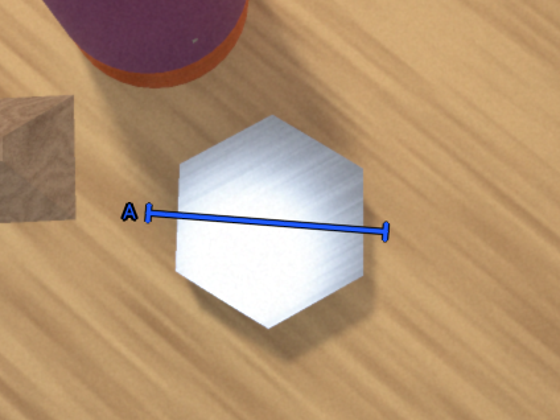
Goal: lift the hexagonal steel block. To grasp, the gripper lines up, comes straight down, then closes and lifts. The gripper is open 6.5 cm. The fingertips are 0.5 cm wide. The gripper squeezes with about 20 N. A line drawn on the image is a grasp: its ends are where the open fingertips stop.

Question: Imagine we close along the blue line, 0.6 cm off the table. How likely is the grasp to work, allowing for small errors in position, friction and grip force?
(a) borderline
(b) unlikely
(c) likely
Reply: c
